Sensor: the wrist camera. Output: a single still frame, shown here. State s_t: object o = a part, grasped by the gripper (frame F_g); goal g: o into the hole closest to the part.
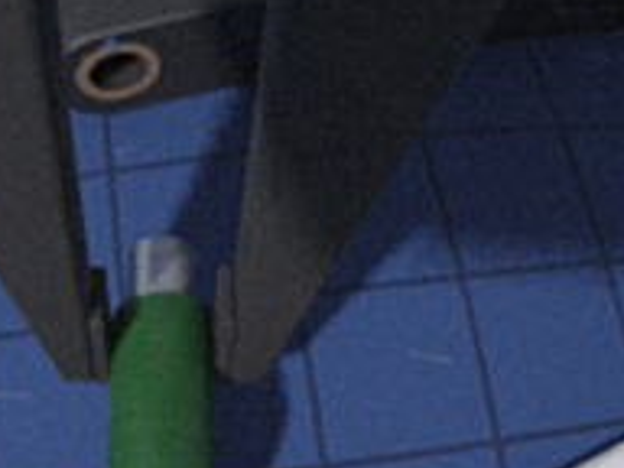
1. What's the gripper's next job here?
Swing the part's back end 11 degrees to the right and 12 degrees away from the viewer, pivoting on its tip. Shift the part 1 mm away from the viewer. Then slide it straight in.

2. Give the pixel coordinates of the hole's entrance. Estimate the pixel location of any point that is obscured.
(118, 71)

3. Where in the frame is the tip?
(162, 249)

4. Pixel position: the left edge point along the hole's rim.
(88, 79)

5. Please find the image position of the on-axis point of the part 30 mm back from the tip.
(162, 413)

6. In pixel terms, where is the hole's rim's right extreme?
(148, 64)

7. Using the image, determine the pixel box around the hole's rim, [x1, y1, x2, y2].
[88, 51, 148, 91]

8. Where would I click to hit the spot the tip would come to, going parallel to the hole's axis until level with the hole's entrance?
(117, 69)

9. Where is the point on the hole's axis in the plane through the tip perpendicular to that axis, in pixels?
(163, 252)

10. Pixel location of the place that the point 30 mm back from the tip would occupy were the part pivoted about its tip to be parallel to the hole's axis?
(203, 421)

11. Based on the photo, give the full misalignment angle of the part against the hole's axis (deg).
16 degrees

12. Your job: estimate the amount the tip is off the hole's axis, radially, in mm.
1 mm
